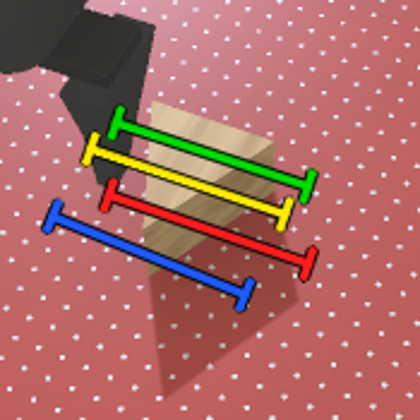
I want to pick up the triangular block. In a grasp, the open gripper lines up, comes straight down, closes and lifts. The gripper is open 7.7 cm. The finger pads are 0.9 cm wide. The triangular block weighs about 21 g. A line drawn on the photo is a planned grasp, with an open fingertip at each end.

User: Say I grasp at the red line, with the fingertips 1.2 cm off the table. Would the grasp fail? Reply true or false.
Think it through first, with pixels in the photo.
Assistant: Open fingertips: [108, 195] and [308, 263]
Way in: clear.
The fingers overlap it by 1.5 cm from their tips.
Width at the pads: 2.0 cm
Once gripped, the pads press on it about 25° from head-on.
Weight: about 21 g
Center of mass: [192, 180], 1.7 cm horizontally from the middle of where it's gripped
The pads can hold that.
Answer: false
